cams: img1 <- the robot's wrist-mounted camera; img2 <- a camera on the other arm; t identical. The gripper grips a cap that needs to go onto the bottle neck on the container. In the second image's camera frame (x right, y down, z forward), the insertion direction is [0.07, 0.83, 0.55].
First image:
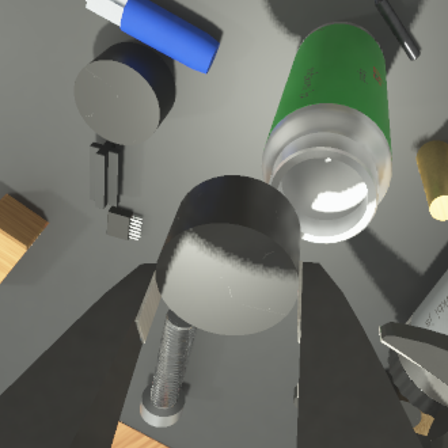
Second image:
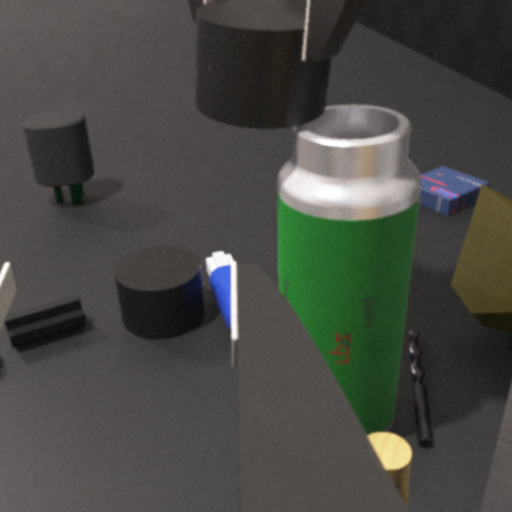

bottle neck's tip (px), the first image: (322, 199)
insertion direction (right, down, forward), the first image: [0.10, -0.65, 0.75]
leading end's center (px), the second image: (260, 104)
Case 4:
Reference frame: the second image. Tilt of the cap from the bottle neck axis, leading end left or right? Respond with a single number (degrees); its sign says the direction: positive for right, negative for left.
-5
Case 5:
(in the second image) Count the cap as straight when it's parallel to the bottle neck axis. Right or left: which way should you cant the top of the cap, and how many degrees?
Left, 5 degrees
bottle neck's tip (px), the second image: (351, 122)
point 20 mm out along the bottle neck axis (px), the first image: (316, 241)
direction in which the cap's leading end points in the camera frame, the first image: [0.02, -0.63, 0.78]
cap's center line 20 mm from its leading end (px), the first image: (229, 272)
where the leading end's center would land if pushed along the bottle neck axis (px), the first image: (240, 226)
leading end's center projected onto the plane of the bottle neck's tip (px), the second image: (260, 114)
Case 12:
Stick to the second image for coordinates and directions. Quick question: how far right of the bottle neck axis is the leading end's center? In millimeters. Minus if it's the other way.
-25
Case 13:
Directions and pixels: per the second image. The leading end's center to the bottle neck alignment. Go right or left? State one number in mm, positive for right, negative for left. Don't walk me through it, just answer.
25
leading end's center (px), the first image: (238, 231)
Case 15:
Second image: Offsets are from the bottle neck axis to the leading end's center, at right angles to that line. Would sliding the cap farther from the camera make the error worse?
Yes
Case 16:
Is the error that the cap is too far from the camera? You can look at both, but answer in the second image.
Yes
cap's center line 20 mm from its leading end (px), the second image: (264, 31)
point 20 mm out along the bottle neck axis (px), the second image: (355, 45)
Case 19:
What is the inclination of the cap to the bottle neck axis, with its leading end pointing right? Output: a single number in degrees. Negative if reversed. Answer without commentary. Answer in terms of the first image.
-4
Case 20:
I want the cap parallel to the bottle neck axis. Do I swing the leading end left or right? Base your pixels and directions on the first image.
right
